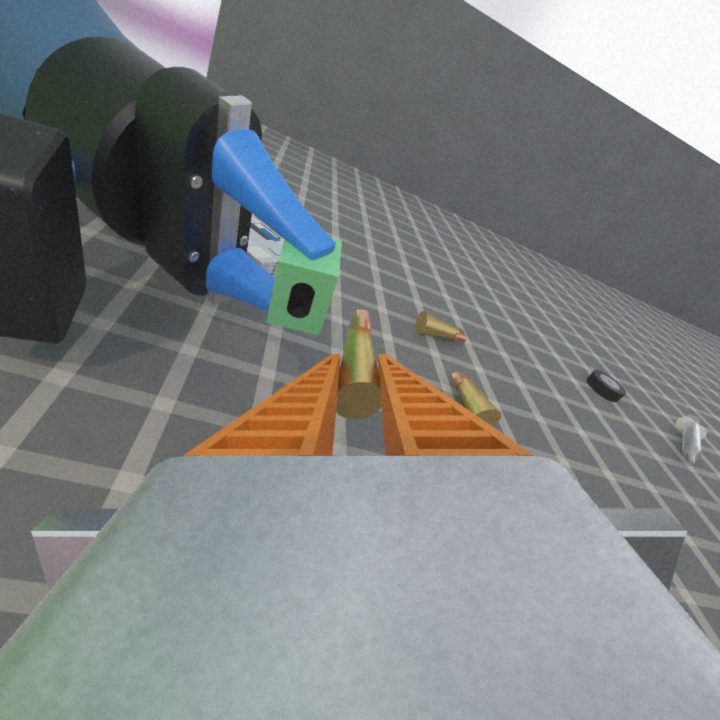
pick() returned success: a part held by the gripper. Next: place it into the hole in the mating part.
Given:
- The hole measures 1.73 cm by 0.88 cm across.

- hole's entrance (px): (300, 301)
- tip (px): (358, 323)
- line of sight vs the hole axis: 40°
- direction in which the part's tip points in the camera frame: [0.00, -0.75, 0.67]
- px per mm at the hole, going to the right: 2.7
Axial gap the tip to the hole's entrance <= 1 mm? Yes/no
yes
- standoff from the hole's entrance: 0.2 mm
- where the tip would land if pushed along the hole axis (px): (358, 323)
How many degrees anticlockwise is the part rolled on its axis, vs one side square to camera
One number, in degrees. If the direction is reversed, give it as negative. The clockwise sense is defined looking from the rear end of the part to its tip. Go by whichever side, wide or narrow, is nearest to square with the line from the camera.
-17
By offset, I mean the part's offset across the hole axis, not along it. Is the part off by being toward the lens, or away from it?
Away from the lens, 7.9 mm.
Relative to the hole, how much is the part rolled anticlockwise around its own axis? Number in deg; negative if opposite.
1
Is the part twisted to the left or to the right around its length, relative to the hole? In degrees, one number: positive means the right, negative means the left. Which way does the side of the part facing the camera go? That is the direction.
-1
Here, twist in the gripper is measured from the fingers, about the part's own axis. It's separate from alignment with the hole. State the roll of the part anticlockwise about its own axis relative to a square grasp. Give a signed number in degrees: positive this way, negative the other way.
-17
